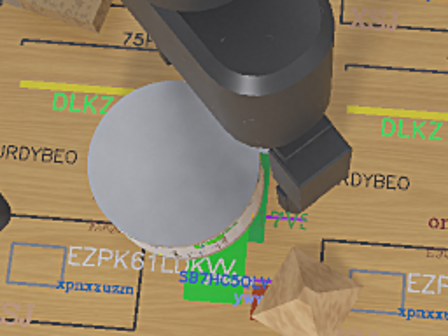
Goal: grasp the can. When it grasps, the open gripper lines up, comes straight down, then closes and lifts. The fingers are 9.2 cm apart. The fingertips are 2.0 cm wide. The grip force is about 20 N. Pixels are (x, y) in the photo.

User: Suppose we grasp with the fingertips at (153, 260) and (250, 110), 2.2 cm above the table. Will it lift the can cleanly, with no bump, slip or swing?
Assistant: Yes.
